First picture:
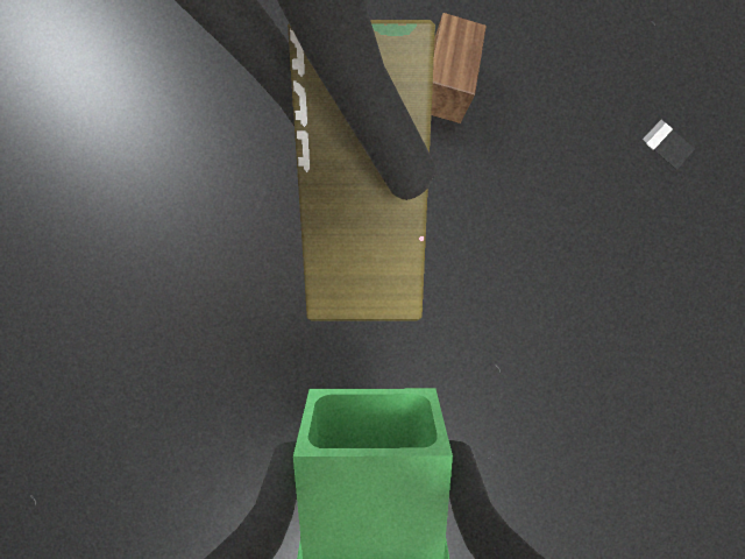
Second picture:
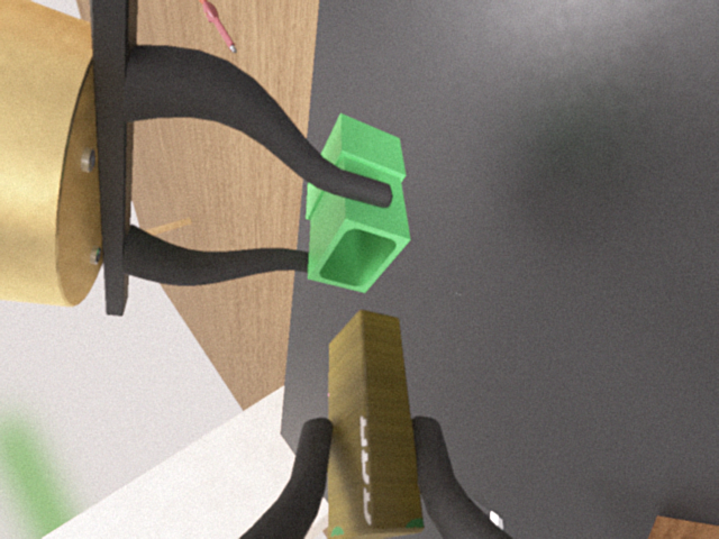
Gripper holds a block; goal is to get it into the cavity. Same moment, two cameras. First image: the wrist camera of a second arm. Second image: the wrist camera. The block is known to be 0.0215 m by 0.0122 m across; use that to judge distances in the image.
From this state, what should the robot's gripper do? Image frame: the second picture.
It's lined up and straight, so push it straight in.
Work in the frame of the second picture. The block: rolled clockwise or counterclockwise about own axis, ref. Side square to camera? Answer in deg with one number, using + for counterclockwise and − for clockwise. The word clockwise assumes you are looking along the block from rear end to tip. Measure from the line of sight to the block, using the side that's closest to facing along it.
-28
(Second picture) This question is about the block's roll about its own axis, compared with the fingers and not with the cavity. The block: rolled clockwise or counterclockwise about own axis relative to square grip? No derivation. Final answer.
Clockwise
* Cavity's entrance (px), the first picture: (372, 418)
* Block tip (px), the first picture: (364, 308)
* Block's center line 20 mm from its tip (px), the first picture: (364, 208)
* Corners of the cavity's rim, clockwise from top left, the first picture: (316, 394), (428, 393), (440, 447), (305, 448)
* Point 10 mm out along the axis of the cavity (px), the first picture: (372, 380)
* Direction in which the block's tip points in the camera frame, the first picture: [0.00, 0.94, 0.35]
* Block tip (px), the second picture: (362, 330)
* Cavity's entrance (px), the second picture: (356, 260)
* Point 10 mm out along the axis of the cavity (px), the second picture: (357, 285)
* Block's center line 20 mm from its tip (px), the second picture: (366, 401)
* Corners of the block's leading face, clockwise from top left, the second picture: (361, 308), (397, 317), (363, 348), (330, 342)
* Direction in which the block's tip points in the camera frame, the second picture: [-0.04, -0.79, 0.61]
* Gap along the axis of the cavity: 2.7 cm
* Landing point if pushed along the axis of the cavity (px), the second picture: (358, 257)
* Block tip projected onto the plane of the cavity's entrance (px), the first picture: (366, 418)
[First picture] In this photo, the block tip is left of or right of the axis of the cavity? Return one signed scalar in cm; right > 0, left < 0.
-0.1
